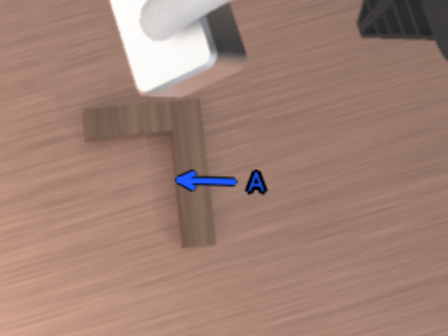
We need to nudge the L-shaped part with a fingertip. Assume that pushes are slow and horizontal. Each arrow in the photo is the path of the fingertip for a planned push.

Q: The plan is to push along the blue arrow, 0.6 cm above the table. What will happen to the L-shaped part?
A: It slides, and turns clockwise by about 15° (seen from above).
